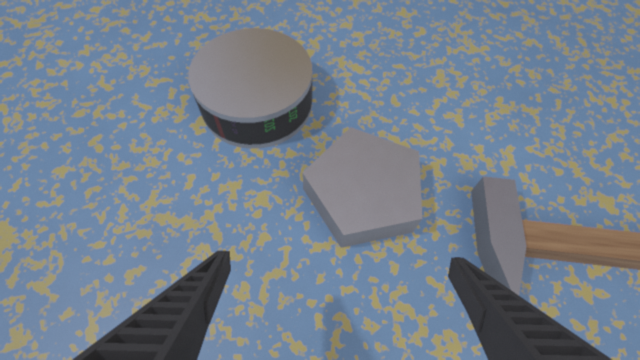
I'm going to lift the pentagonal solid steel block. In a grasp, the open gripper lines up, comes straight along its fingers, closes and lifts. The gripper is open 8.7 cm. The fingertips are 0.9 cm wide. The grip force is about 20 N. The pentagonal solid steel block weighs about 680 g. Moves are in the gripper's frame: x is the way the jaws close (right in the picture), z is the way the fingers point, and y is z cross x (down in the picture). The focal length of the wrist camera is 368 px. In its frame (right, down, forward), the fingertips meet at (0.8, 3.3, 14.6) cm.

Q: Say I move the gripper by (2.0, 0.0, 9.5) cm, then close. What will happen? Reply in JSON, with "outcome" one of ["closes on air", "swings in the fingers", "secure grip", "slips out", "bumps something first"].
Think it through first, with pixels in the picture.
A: Open fingertips: (296, 177) and (432, 181)
Their height above the table: 1.6 cm
Way in: clear.
The fingers overlap it by 1.5 cm from their tips.
Width at the pads: 7.3 cm
Once gripped, the pads press on it head-on.
Weight: about 680 g
Center of mass: (365, 186)
The pads can hold that.
Answer: {"outcome": "secure grip"}

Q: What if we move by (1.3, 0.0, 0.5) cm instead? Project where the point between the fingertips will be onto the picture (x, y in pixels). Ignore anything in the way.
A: (371, 257)

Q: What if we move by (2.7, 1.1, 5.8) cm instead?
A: (382, 221)

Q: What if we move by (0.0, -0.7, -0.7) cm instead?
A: (341, 257)

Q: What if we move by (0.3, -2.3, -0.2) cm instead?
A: (352, 213)
